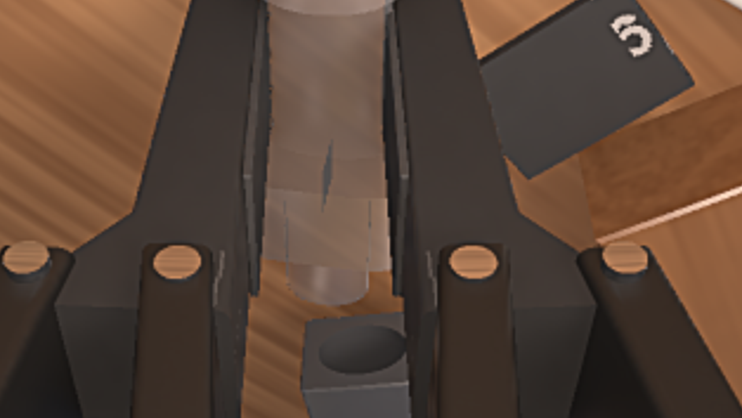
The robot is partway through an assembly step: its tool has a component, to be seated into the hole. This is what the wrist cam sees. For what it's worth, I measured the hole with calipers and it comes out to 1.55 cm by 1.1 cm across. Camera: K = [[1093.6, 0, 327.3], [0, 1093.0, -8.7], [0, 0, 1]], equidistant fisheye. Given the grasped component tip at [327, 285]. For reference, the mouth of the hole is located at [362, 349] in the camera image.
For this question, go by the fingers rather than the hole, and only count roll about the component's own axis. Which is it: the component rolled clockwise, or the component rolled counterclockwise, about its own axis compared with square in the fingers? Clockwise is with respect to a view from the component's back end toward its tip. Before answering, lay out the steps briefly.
Across its tip, its midline runs from [289, 281] to [365, 290]
Square in the fingers, that would run from [288, 285] to [365, 285]
So it's rolled about 10° clockwise
Final answer: Clockwise
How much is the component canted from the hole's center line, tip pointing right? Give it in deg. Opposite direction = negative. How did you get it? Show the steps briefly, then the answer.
Tip at [327, 285]
50 mm back along its center line: [327, 34]
If it were straight, that would be at [263, 38]
The difference has a component of 63.3 px right
At about 7.29 px/mm, that's 63.3 / 7.29 = 8.7 mm
Its back end leans asin(8.7 / 50) = 10° that way, so its tip points left
Final answer: -10
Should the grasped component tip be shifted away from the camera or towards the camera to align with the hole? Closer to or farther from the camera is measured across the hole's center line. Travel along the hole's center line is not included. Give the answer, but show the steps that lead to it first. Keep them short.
Tip at [327, 285], hole at [362, 349]
Gap along the axis ≈ 14.6 mm
Pushed straight in, it lands at [342, 341]
Its miss has a component of 12.5 px away from the camera
Scale that way ≈ 4.31 px/mm
Offset = 12.5 / 4.31 = 2.9 mm
Final answer: Towards
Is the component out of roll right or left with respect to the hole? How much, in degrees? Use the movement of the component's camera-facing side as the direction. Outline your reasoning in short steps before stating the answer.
Across its tip, its midline runs from [289, 281] to [365, 290]
Matched to the hole, that would run from [288, 284] to [365, 287]
So it's rolled about 7° left
Final answer: Left, 7°
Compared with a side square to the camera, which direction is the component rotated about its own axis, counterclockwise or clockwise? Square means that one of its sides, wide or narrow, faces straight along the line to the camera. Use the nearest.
Clockwise
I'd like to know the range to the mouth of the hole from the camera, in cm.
19.1 cm
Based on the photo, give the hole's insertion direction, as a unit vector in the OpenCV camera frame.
[0.18, 0.84, 0.51]
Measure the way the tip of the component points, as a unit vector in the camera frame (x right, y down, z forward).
[0.00, 0.85, 0.52]
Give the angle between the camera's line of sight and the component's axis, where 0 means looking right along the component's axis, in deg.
43°
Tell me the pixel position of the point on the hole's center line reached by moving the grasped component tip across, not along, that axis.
[348, 293]
